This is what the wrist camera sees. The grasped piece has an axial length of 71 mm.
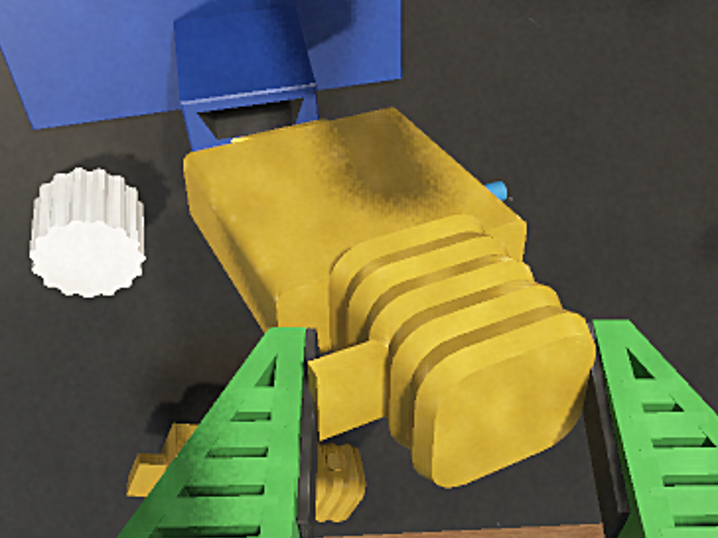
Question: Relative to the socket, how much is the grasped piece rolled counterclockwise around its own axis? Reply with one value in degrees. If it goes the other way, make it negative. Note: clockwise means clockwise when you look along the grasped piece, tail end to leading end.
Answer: -5
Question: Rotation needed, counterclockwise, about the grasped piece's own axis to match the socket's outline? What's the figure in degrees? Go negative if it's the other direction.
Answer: 5
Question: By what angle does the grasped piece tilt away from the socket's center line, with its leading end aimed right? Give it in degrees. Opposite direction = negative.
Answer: -16
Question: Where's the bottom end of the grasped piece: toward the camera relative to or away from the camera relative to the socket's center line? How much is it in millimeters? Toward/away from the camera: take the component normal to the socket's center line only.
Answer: toward, 4 mm
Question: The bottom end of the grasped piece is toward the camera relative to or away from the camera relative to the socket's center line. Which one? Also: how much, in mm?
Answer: toward, 4 mm
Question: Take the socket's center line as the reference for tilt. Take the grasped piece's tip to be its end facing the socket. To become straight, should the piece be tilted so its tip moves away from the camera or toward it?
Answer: It should be tilted so its tip moves toward the camera.
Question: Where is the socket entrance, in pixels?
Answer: (253,120)
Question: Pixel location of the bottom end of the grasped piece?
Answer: (279,141)
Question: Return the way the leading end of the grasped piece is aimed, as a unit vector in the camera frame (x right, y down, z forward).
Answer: [-0.47, -0.56, 0.68]
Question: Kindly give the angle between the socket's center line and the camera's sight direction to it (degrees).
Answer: 36 deg
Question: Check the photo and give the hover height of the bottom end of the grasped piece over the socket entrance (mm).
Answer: 12 mm
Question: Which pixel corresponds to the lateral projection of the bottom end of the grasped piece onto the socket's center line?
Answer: (260,162)
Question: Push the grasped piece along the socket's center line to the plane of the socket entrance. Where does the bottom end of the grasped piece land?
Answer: (271,99)
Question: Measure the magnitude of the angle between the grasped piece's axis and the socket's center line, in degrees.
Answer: 18 deg
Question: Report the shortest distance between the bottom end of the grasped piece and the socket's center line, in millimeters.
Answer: 5 mm
